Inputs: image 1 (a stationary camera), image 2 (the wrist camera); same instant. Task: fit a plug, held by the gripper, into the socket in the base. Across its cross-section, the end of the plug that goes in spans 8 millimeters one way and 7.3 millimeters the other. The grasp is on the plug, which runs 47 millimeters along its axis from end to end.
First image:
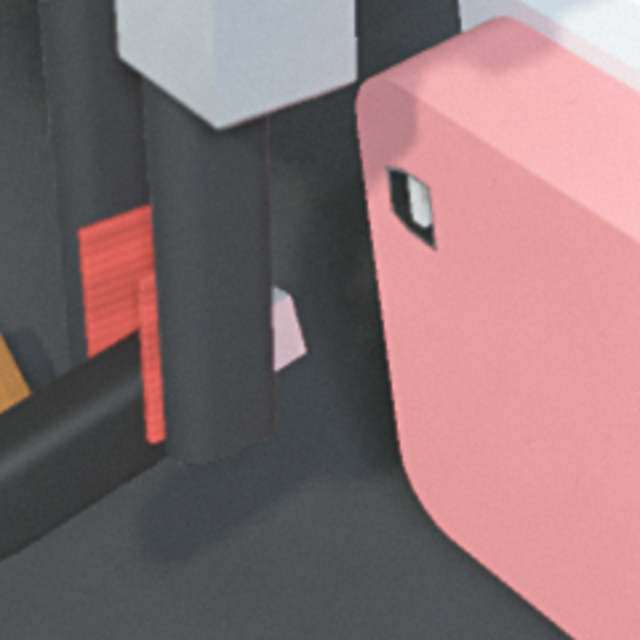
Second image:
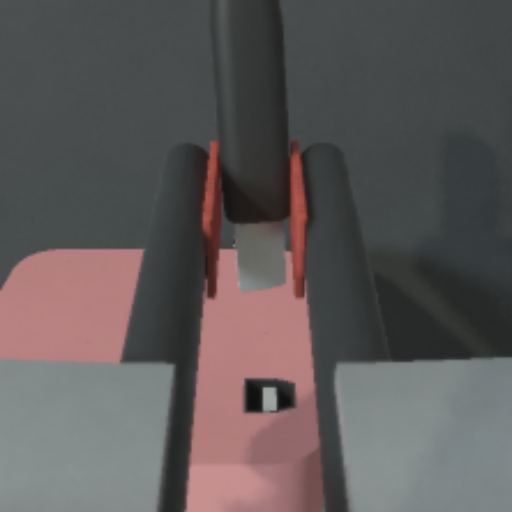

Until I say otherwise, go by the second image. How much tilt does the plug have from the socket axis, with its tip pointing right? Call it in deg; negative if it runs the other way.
3

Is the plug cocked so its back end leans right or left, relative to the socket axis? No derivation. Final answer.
left
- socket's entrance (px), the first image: [410, 203]
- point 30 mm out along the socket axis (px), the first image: [196, 315]
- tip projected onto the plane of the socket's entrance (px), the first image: [421, 237]

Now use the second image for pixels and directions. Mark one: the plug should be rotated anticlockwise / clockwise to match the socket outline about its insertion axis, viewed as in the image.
clockwise

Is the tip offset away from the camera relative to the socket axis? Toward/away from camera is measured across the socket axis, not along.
yes

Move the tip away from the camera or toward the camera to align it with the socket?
toward
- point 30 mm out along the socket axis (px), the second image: [269, 234]
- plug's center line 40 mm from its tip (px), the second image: [244, 22]
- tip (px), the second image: [261, 278]
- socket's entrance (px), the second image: [269, 395]
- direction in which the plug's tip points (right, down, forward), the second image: [0.07, 0.93, 0.35]
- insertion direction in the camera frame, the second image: [0.02, 0.92, 0.40]

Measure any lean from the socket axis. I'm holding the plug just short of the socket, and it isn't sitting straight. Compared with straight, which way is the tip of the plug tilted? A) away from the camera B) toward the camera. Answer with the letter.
B

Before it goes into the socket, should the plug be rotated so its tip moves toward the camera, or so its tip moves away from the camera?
It should be rotated so its tip moves away from the camera.
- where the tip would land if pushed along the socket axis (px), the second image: [261, 380]
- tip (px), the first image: [280, 311]
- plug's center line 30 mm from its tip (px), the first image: [64, 448]

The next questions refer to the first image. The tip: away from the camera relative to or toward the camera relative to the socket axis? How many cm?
away, 0.2 cm

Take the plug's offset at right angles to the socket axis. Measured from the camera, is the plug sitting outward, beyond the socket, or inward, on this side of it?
Outward
